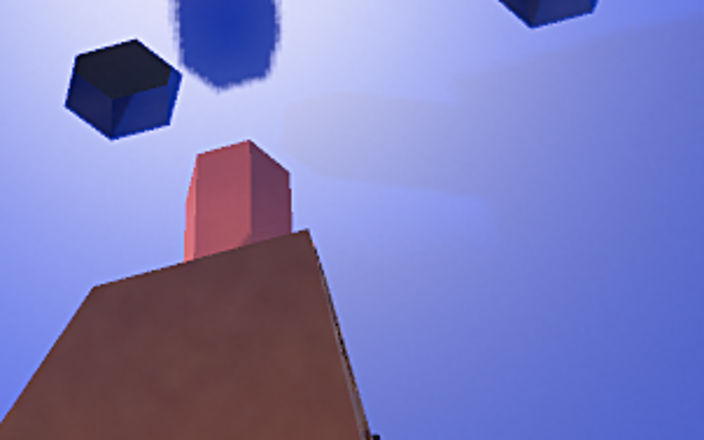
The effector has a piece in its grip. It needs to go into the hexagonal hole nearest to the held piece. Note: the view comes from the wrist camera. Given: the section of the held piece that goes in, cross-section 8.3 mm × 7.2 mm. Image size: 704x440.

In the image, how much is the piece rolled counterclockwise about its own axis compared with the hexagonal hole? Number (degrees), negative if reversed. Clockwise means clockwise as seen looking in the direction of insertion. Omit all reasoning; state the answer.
+1
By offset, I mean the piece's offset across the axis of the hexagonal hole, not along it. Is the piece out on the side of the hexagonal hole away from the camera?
Yes
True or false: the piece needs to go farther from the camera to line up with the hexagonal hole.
False
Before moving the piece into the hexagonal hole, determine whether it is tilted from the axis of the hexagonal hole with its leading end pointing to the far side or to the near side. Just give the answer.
far side
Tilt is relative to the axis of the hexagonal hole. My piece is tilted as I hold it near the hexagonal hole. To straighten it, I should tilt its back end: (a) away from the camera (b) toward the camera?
a
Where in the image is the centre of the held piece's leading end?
[237, 186]
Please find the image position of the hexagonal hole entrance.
[123, 90]
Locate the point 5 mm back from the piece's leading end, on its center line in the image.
[237, 219]
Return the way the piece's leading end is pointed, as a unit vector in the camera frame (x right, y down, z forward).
[0.00, -0.55, 0.84]
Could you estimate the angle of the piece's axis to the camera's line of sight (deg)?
29°
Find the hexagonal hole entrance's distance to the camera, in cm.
16.2 cm
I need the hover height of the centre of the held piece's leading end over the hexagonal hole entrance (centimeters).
1.06 cm
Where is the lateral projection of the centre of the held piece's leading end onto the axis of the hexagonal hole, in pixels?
[123, 169]
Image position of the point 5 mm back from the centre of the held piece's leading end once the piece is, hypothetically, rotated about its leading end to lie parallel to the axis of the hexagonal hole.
[240, 226]
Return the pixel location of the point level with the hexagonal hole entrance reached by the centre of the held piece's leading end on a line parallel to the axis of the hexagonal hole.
[232, 108]
